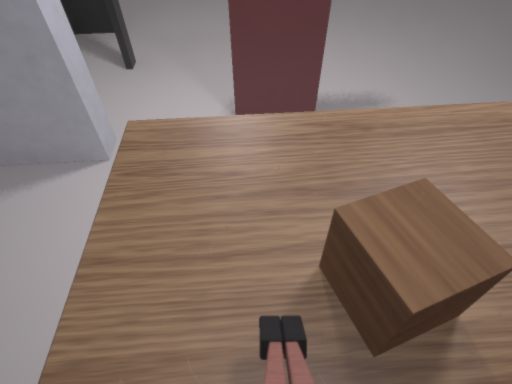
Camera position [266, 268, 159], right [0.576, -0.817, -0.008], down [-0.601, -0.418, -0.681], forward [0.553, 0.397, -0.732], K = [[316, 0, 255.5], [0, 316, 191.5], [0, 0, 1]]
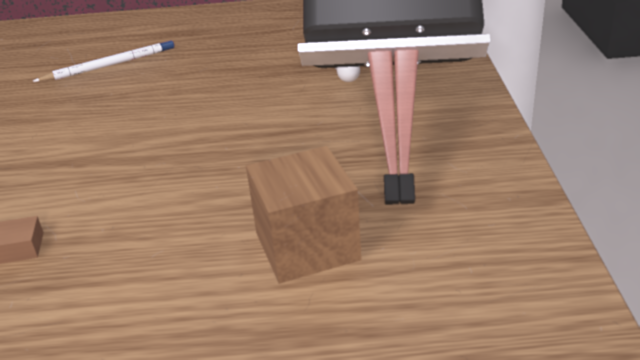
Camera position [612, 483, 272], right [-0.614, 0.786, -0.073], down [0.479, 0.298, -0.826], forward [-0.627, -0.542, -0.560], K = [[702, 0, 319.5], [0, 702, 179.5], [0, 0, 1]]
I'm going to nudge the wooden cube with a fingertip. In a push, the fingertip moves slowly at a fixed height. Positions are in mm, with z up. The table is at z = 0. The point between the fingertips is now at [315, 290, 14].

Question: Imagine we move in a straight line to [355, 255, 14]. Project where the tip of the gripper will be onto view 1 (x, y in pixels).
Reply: [387, 299]

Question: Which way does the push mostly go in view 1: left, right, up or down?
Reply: right

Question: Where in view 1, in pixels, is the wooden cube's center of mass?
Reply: [400, 265]

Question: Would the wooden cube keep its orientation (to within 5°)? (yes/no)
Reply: no
